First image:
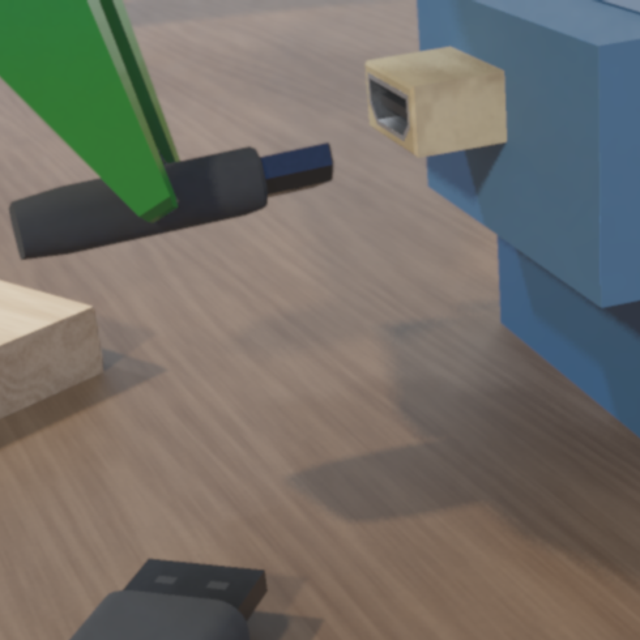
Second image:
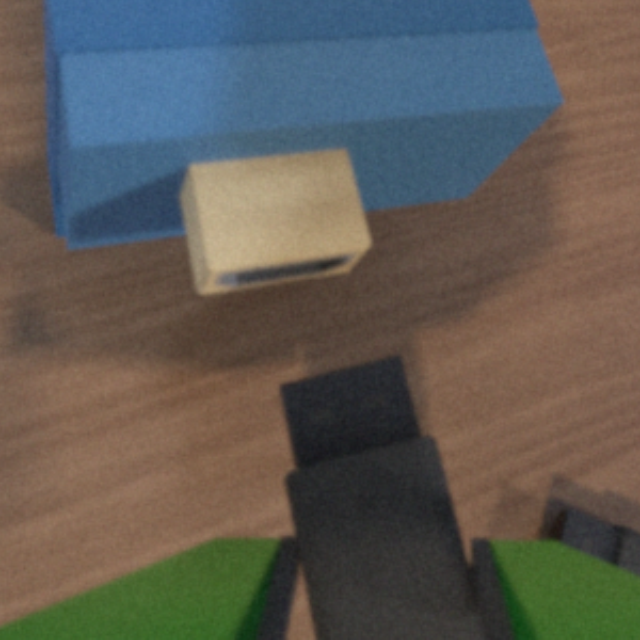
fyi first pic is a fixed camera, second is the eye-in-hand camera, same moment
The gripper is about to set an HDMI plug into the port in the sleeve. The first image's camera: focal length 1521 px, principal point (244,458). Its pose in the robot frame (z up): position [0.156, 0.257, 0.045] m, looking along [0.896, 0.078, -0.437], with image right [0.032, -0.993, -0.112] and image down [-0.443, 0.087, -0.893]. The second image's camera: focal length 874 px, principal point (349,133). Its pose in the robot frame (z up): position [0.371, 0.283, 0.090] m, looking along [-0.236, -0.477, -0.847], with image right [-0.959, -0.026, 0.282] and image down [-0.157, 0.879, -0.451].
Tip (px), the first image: (320,166)
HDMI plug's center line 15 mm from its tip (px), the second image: (372,511)

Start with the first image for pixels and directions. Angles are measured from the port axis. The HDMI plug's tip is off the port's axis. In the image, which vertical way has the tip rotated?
Up

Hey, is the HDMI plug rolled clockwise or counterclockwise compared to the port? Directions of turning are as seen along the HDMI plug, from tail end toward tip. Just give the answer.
Counterclockwise

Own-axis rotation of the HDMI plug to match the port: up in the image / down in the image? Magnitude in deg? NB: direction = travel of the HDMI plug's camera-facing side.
Down, 19.3°
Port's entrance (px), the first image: (388,108)
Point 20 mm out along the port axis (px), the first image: (239,134)
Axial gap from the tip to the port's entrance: 11.2 mm
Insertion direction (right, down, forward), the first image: [0.96, -0.20, 0.17]
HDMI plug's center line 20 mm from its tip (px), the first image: (166,199)
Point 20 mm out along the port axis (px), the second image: (324,456)

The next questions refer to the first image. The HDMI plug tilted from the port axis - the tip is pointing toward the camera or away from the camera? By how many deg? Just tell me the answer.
Toward, 0.2°
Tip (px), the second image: (340,371)
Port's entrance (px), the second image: (284,271)

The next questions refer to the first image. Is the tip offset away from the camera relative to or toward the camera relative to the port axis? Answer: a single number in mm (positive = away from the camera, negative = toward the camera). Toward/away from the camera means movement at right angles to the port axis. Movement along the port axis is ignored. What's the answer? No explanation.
-3.9

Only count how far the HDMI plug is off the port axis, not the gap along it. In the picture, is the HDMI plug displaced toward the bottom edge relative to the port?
Yes

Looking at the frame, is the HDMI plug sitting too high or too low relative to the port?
Too low
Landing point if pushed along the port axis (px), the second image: (318,277)
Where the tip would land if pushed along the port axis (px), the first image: (404,151)
